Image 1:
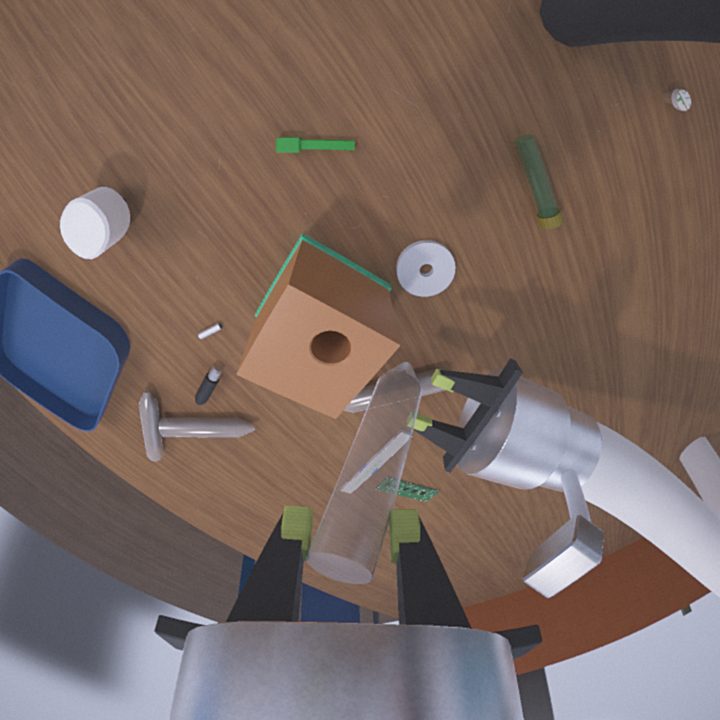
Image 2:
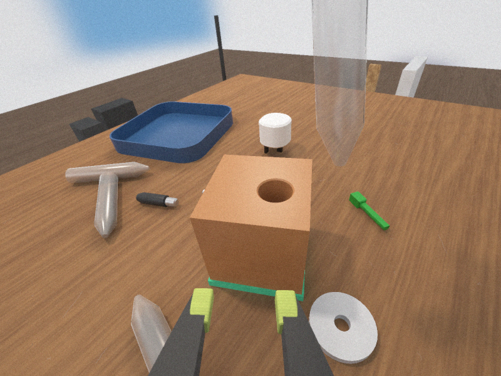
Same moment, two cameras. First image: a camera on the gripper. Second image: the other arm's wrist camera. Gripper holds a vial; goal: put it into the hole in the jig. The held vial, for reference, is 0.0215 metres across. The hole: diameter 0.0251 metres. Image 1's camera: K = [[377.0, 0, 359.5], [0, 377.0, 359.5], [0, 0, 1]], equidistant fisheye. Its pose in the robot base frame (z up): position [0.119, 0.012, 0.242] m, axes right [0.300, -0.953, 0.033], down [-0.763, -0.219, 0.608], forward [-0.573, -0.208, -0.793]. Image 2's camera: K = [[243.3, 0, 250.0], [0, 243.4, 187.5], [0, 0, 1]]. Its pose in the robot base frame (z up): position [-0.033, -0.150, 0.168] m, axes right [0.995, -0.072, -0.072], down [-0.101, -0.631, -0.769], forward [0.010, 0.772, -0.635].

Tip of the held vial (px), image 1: (406,366)
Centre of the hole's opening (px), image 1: (330,348)
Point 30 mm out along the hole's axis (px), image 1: (329,380)
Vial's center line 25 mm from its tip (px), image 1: (396,397)
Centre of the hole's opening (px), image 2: (275,189)
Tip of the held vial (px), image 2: (340,164)
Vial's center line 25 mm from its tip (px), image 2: (339,113)
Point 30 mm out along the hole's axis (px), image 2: (275,153)
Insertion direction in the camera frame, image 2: [0.07, 0.77, 0.64]
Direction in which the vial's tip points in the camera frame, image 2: [0.14, 0.92, 0.37]
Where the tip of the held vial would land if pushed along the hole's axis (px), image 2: (329,219)
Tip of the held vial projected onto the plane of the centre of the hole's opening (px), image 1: (397,323)

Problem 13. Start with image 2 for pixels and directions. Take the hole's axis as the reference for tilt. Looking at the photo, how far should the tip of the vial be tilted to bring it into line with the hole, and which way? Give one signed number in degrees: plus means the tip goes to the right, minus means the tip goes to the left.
-7.8°

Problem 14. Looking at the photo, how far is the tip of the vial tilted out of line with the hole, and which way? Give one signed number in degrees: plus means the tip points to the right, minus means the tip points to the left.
7.8°

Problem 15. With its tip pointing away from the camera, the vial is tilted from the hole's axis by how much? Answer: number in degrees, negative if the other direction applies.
-16.1

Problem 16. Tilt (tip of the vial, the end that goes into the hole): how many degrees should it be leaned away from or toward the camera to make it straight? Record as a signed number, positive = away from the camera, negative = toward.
16.1°

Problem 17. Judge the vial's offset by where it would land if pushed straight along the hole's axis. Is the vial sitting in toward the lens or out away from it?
in

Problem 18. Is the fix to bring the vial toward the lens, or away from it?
Away from the lens, 23.8 mm.

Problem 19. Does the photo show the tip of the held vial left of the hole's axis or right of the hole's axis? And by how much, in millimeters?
36.4 mm right

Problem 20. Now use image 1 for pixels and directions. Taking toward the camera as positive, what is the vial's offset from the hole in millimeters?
14.6 mm

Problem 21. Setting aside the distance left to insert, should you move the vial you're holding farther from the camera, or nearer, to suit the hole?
Farther

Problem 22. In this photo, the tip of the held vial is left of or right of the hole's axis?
Right

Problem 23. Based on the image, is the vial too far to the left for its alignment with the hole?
No
